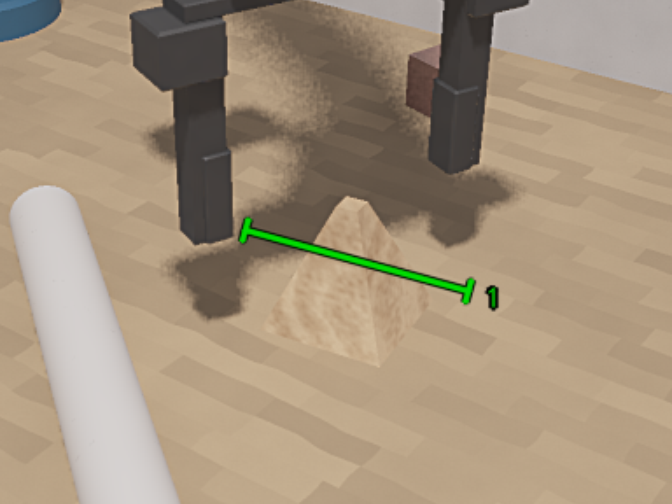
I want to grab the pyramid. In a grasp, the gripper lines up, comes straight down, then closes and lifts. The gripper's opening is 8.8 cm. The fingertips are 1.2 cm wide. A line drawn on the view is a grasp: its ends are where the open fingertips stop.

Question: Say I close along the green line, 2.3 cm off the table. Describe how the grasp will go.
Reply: It's held firmly, and lifts cleanly.
